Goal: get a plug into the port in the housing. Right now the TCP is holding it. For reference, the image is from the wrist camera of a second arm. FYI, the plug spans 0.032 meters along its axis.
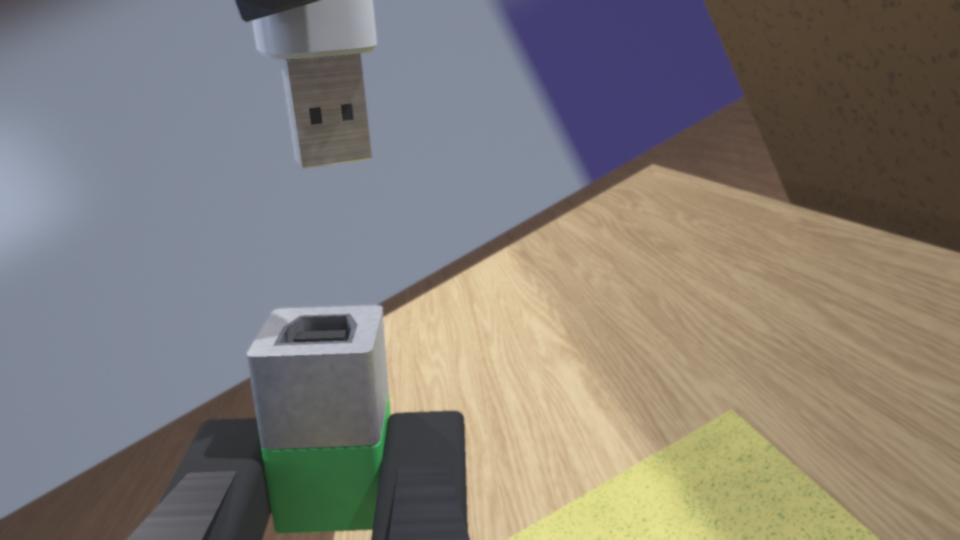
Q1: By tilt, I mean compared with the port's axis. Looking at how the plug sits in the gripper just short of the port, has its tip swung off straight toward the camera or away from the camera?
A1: Its tip has swung 2° away from the camera.
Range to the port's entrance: 9.3 cm

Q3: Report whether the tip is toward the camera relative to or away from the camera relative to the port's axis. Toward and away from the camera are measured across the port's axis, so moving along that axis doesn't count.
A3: Toward

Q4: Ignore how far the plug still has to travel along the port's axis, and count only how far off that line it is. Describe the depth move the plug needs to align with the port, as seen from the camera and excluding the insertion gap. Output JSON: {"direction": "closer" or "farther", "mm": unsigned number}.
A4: {"direction": "farther", "mm": 0.9}

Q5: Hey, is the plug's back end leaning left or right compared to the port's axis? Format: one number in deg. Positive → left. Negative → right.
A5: 2

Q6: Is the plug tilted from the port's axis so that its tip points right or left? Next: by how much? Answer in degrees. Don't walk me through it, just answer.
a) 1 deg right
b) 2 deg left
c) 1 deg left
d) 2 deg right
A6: d
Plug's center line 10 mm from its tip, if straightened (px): (322, 70)
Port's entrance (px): (319, 328)

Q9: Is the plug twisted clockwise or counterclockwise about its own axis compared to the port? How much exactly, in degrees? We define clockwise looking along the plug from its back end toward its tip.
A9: 22 deg counterclockwise
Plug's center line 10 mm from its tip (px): (319, 70)
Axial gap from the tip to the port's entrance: 22.1 mm
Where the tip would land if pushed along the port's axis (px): (347, 328)
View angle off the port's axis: 66 deg

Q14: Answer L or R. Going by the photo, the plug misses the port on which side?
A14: R
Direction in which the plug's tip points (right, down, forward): [0.05, 0.92, 0.38]
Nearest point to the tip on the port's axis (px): (299, 159)
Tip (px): (330, 158)
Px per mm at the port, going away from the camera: 3.2
